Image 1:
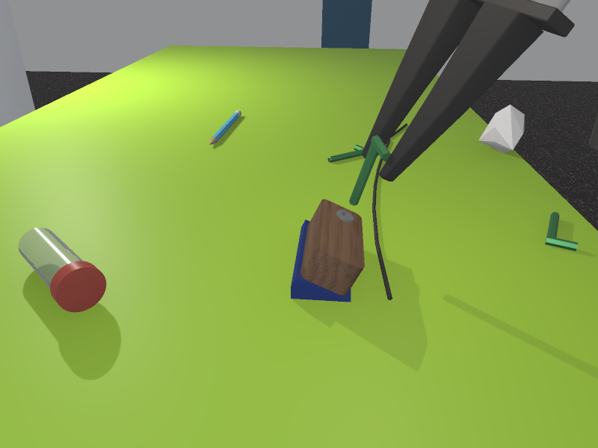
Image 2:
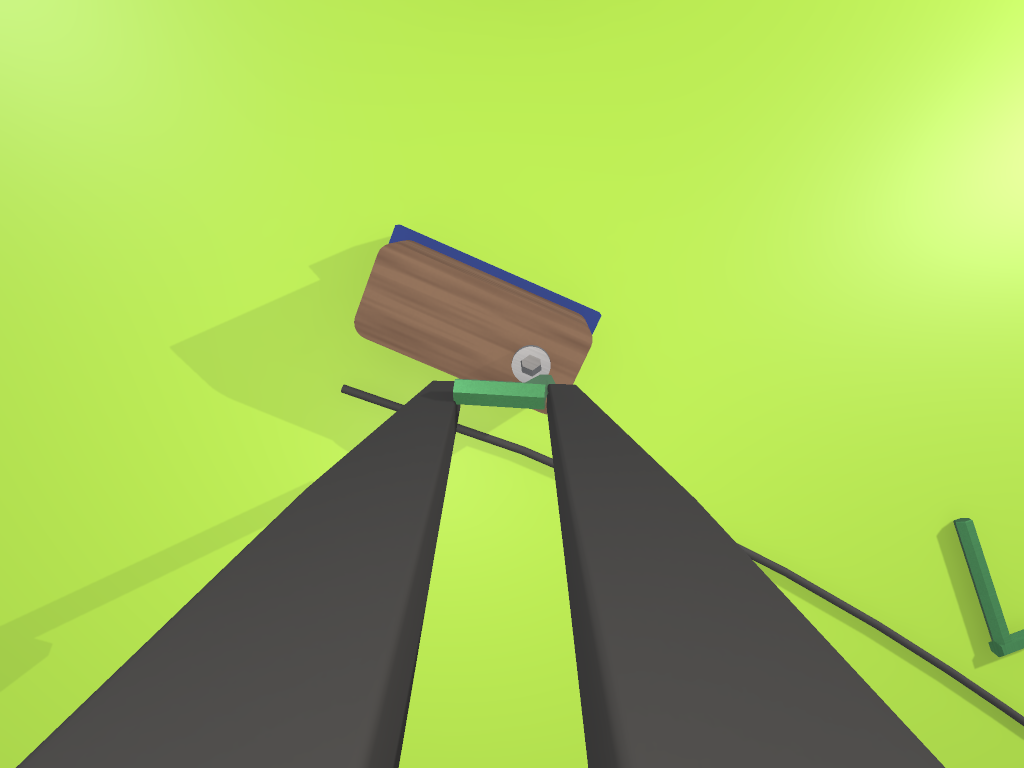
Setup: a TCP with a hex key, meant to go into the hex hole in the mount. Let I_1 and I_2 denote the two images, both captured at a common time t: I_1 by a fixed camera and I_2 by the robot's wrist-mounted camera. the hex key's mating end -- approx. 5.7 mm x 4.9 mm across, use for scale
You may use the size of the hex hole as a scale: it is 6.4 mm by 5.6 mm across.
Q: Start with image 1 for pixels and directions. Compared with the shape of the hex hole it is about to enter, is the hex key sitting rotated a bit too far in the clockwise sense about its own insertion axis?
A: No
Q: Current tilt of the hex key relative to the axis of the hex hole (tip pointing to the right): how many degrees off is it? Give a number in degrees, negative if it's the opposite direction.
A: +7
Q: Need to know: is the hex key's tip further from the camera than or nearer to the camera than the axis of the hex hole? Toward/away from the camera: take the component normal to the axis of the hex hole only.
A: Further
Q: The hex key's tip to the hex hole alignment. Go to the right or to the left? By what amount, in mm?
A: 0.3 mm left
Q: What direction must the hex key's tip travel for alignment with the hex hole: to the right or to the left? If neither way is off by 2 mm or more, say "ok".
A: ok
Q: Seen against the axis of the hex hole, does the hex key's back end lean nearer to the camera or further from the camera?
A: Nearer
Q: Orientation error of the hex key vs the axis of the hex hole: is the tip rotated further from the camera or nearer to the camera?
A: Further
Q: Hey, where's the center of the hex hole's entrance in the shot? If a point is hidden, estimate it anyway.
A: (345, 214)
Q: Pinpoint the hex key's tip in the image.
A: (353, 203)
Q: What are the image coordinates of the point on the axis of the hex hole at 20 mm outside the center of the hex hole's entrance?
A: (361, 187)
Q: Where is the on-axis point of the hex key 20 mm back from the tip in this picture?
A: (363, 176)
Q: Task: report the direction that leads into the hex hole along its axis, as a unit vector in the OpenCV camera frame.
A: [-0.42, 0.78, 0.46]
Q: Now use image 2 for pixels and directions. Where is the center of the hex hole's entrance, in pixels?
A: (531, 365)
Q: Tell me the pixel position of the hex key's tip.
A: (545, 383)
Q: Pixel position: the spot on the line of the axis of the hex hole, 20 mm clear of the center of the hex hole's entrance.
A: (530, 385)
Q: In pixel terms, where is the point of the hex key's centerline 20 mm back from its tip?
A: (539, 388)
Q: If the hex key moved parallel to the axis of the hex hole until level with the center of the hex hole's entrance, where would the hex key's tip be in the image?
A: (545, 376)
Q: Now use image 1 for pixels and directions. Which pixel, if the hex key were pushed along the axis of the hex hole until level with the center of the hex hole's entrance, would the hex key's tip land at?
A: (347, 212)
